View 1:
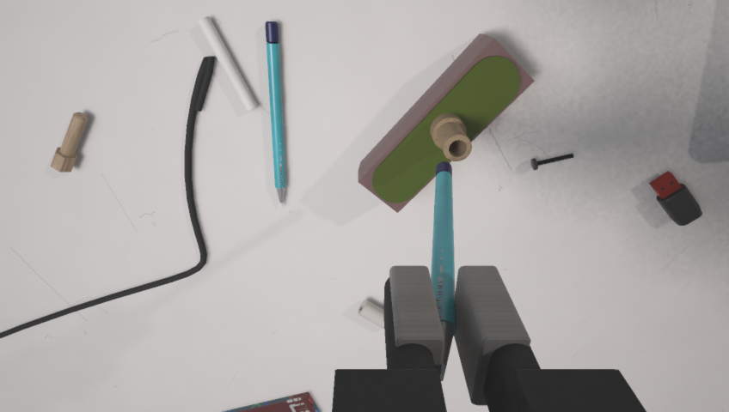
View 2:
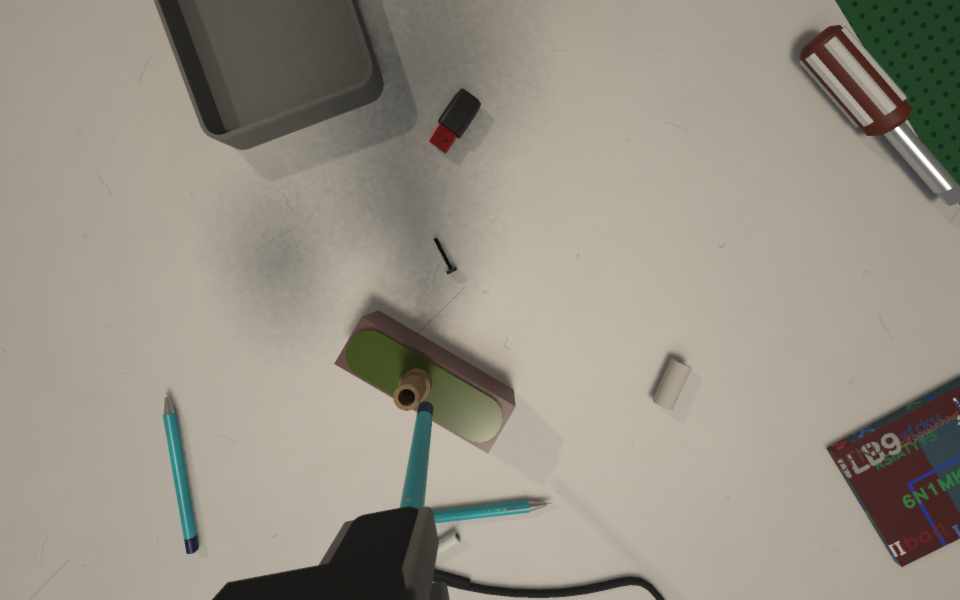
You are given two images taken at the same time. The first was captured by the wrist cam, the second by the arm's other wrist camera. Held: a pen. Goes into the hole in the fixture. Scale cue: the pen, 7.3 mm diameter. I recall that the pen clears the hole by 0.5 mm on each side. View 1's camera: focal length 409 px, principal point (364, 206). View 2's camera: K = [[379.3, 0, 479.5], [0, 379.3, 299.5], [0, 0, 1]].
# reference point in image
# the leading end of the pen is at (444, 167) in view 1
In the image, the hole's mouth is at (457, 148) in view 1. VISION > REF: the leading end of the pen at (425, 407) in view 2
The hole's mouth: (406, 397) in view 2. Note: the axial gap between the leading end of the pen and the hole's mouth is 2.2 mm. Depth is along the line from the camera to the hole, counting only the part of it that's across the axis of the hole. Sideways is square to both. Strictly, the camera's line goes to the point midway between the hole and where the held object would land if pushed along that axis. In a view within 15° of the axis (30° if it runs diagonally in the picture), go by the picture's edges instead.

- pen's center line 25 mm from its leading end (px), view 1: (443, 193)
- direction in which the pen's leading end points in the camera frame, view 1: [0.17, -0.51, 0.85]
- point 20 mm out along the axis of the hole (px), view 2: (397, 409)
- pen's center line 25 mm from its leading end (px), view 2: (422, 434)
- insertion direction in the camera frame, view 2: [0.00, 0.00, 1.00]
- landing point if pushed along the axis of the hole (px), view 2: (426, 406)
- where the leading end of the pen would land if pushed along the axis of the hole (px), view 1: (443, 165)

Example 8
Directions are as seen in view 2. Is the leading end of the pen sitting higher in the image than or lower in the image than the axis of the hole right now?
lower

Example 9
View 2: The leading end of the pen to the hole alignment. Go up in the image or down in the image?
up

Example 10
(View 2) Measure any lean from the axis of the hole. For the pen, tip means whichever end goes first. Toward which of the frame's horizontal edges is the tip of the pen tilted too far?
Toward the top edge

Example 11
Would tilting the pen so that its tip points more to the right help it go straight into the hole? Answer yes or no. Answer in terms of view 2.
yes

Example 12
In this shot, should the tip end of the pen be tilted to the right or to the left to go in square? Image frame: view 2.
It should be tilted to the right.
